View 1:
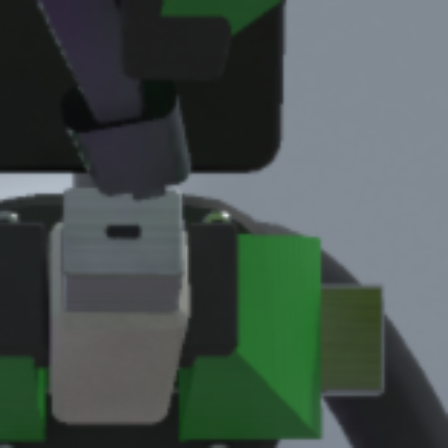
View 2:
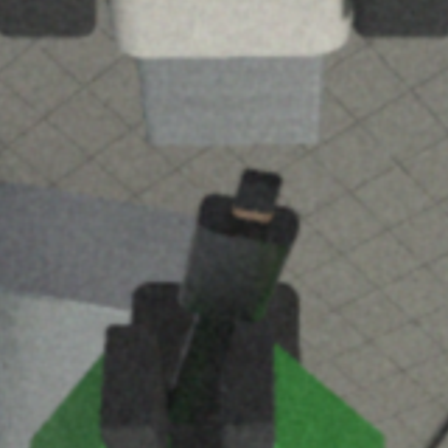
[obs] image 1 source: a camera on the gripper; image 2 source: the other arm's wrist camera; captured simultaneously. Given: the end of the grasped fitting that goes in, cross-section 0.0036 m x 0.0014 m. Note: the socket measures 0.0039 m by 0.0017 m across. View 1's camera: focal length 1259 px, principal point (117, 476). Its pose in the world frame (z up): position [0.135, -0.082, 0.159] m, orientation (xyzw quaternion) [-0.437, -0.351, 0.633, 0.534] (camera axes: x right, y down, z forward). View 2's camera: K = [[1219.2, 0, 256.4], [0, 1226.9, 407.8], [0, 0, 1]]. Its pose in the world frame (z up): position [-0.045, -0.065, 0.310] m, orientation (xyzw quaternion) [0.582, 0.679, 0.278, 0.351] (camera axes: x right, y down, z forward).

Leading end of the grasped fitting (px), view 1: (149, 192)
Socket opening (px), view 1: (123, 231)
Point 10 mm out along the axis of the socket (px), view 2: (237, 186)
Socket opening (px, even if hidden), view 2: (234, 96)

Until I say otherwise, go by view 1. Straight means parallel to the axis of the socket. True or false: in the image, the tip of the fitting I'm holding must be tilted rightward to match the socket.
False

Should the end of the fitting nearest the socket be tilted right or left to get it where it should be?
left

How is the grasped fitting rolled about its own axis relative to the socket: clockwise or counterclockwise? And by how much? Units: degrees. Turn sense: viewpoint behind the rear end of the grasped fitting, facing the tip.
Counterclockwise, 7°

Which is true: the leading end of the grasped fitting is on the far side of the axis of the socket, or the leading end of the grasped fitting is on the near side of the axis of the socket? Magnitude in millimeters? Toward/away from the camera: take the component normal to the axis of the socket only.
Near side, 1 mm

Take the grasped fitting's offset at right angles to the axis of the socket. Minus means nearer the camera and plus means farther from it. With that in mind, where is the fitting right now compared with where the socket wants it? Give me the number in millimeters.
-1 mm
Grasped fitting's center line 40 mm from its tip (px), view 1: (98, 41)
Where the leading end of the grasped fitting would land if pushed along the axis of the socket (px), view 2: (261, 85)
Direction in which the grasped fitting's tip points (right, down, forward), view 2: [0.15, -0.30, -0.94]
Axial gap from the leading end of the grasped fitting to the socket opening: 10 mm
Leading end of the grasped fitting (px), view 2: (262, 177)
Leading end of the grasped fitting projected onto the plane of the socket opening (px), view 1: (142, 241)

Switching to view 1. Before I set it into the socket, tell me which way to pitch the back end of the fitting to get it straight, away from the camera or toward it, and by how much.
Away from the camera by 17°

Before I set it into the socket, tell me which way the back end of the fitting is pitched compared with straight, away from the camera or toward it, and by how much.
Toward the camera by 17°

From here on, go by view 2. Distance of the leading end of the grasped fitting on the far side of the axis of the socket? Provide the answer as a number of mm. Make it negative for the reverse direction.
+1

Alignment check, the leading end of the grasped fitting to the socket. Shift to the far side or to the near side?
Near side
